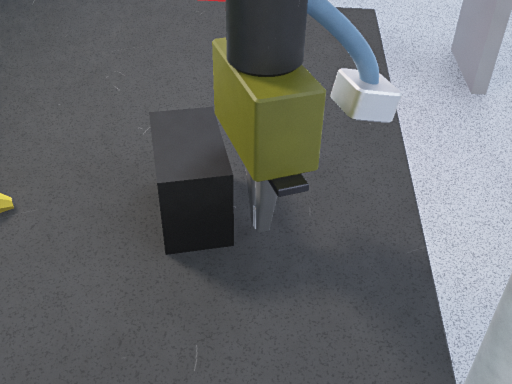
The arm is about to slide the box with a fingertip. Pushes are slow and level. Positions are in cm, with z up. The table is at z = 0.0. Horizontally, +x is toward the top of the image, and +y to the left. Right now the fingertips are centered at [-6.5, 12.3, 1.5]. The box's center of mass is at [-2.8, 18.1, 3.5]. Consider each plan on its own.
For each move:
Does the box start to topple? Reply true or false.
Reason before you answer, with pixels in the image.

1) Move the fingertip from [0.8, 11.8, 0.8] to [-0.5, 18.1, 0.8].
Center of mass: [190, 177]
Path: [265, 178] to [194, 186]
The push is 0.8 cm up, and the edge of the base is 3.1 cm past the center of mass.
Tipping takes table friction over about 3.9, and most tables have less.
Answer: false

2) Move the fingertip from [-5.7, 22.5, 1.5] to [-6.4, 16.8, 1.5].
Center of mass: [190, 177]
Path: [134, 218] to [203, 224]
The push is 1.5 cm up, and the edge of the base is 3.1 cm past the center of mass.
Tipping takes table friction over about 2.1, and most tables have less.
Answer: false

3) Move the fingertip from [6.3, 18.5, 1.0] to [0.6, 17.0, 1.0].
Center of mass: [190, 177]
Path: [195, 143] to [208, 177]
The push is 1.0 cm up, and the edge of the base is 5.2 cm past the center of mass.
Tipping takes table friction over about 5.2, and most tables have less.
Answer: false

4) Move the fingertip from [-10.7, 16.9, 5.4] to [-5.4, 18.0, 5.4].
Center of mass: [190, 177]
Path: [196, 222] to [187, 177]
The push is 5.4 cm up, and the edge of the base is 5.1 cm past the center of mass.
Tipping takes table friction over about 0.9, and most tables have less.
Answer: false

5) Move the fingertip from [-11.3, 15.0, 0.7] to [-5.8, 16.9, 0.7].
Center of mass: [190, 177]
Path: [224, 276] to [203, 226]
The push is 0.7 cm up, and the edge of the base is 5.2 cm past the center of mass.
Tipping takes table friction over about 7.4, and most tables have less.
Answer: false
